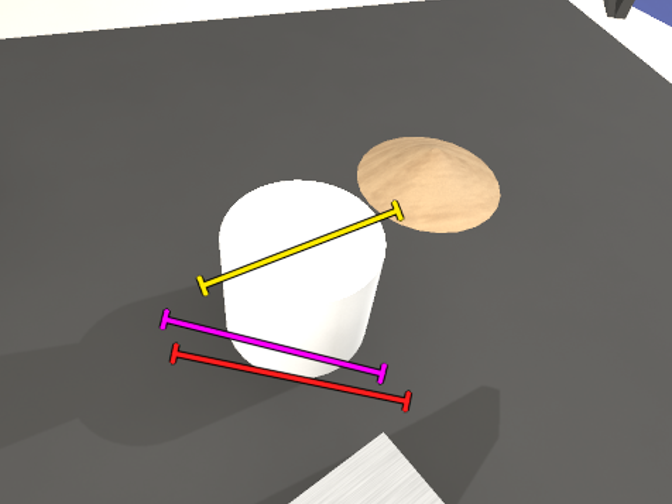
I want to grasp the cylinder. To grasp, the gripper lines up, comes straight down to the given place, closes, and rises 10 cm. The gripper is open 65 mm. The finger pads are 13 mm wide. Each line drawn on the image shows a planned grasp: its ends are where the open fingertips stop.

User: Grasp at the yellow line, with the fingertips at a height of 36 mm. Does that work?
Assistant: Yes.
